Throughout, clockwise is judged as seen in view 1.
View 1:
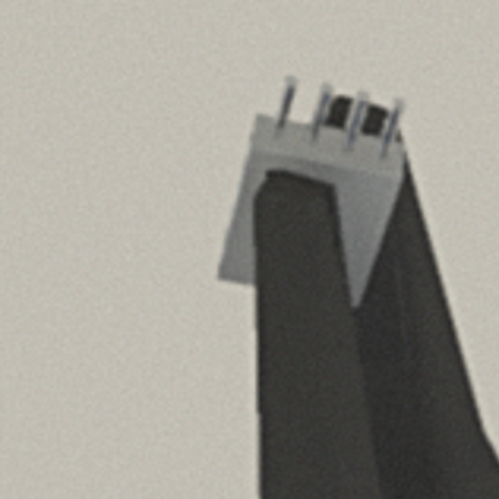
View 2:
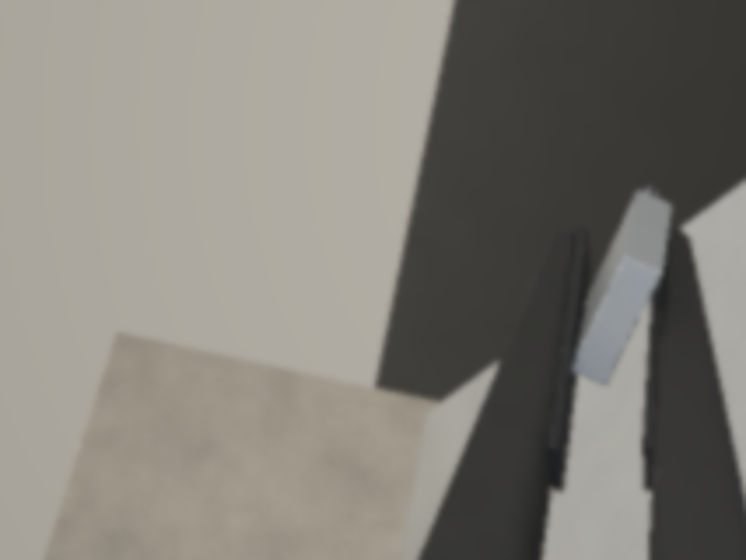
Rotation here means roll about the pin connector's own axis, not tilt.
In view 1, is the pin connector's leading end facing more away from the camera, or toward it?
toward
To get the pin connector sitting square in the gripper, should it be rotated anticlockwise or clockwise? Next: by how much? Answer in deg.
25° clockwise
